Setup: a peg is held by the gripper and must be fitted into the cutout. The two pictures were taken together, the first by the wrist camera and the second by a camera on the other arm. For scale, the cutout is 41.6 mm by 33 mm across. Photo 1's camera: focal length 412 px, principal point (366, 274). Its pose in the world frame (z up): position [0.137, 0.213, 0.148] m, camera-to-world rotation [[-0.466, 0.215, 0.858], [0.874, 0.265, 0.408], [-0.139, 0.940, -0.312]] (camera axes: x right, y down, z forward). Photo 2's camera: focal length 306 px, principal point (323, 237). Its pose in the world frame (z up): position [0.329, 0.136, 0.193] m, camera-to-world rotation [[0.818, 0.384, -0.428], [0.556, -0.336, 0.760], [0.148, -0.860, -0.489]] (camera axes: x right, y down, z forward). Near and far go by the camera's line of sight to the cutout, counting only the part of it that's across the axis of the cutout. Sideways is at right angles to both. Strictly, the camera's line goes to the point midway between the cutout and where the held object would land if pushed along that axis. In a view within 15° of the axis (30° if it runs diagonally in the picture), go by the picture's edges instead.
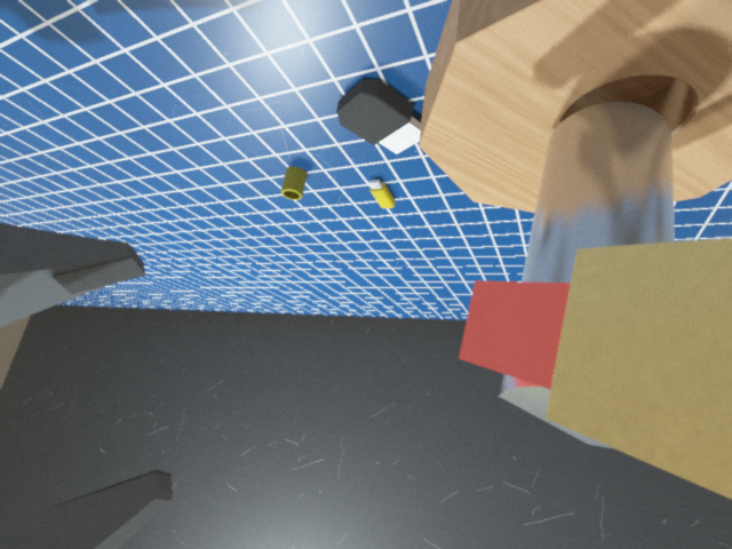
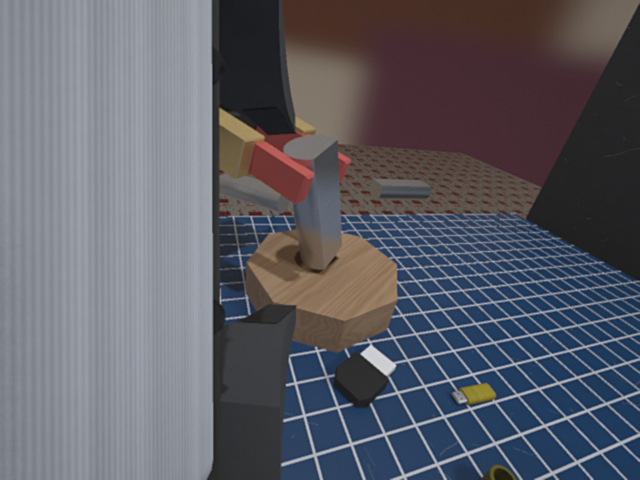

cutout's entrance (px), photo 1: (622, 121)
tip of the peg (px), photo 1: (605, 149)
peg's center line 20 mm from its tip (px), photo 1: (601, 188)
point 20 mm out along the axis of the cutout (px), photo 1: (625, 168)
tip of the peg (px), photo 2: (322, 253)
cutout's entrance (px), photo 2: (317, 259)
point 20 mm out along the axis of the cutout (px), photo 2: (320, 241)
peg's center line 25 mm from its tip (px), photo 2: (320, 232)
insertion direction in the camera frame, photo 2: [-0.15, 0.86, 0.49]
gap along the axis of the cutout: 10.4 mm
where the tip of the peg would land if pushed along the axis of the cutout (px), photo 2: (320, 262)
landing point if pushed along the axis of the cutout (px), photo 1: (604, 126)

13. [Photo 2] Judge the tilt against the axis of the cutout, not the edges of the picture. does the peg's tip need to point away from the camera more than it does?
no

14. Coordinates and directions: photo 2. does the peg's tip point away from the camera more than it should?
yes

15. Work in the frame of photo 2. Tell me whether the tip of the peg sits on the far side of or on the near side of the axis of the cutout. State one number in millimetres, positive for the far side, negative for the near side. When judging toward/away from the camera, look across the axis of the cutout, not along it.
-4.7

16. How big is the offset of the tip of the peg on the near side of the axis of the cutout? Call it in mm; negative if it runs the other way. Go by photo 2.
4.7

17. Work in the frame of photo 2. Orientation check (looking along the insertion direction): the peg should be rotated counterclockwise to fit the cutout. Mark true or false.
False

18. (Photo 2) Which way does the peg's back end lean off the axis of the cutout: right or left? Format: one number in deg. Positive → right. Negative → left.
-11.4

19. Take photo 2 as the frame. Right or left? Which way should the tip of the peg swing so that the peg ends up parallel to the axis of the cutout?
left
